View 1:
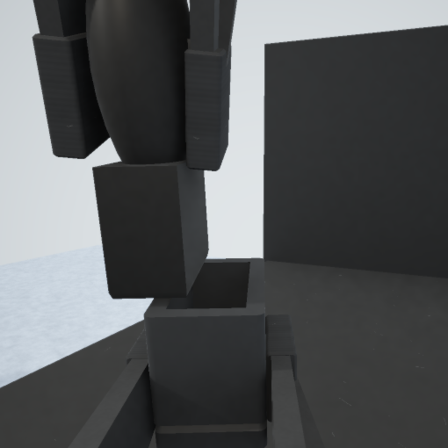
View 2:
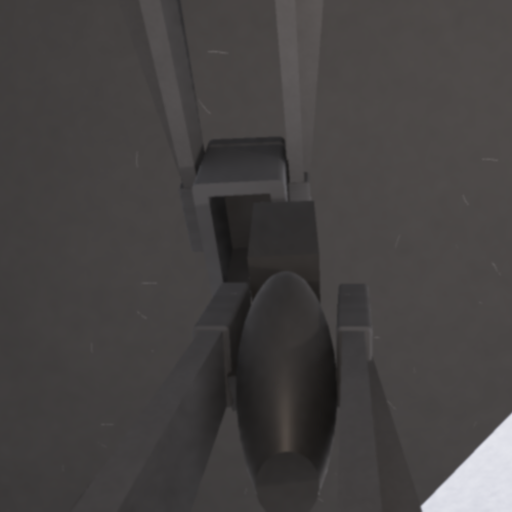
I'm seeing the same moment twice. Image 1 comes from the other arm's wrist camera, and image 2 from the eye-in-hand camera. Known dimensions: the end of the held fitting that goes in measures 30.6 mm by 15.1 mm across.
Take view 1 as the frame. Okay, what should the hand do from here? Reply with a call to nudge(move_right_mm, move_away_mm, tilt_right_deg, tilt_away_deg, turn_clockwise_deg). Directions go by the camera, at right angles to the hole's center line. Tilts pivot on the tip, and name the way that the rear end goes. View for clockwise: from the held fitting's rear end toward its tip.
nudge(10.5, -2.6, 1, 0, -1)
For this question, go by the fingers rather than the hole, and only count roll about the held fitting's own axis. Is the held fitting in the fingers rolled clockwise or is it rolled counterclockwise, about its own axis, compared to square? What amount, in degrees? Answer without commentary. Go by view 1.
0.1° clockwise
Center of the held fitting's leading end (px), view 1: [166, 274]
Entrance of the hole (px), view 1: [214, 282]
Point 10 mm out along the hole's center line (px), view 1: [212, 239]
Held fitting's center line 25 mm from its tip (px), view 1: [156, 162]
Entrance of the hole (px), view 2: [246, 245]
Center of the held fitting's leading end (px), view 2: [286, 248]
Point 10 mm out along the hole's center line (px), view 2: [243, 267]
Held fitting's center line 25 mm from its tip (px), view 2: [287, 309]
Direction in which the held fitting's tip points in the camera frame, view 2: [-0.13, -0.50, 0.86]
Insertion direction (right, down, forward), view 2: [-0.12, -0.51, 0.85]
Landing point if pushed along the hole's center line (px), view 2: [287, 245]
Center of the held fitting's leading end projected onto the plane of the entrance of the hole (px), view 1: [167, 281]
